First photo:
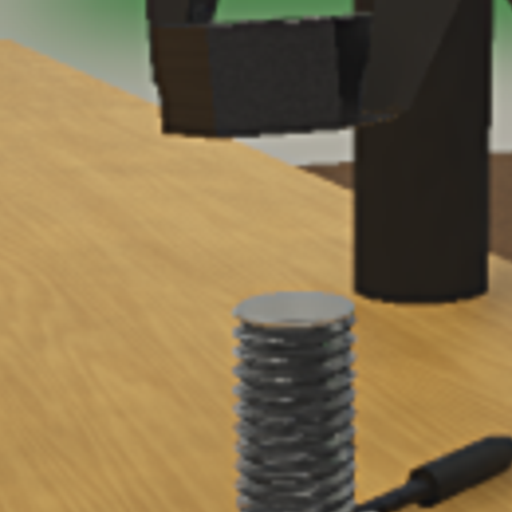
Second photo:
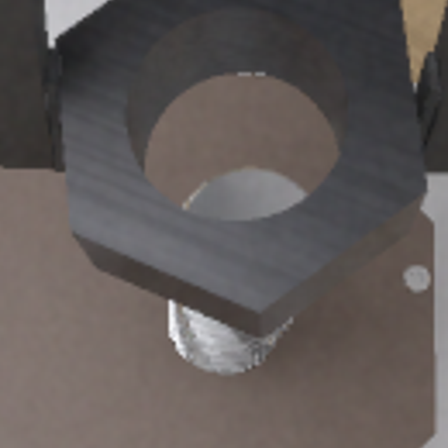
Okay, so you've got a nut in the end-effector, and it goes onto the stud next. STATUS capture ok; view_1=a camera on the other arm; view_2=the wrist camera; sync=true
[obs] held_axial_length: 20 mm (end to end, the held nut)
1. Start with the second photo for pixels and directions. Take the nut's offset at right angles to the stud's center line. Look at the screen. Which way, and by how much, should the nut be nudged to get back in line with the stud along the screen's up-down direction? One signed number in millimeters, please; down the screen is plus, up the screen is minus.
+1.8 mm

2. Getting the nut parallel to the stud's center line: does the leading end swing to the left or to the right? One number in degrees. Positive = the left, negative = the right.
5

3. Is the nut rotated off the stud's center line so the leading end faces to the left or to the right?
Right
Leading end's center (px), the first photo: (282, 126)
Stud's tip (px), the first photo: (294, 304)
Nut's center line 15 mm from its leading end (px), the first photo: (275, 48)
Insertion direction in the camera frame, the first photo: [-0.03, 0.99, 0.16]
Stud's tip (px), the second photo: (251, 240)
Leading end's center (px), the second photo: (241, 165)
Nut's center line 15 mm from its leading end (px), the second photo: (238, 127)
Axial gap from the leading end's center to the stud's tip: 34.5 mm
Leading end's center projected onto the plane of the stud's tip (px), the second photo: (226, 228)
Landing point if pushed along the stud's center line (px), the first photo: (283, 300)
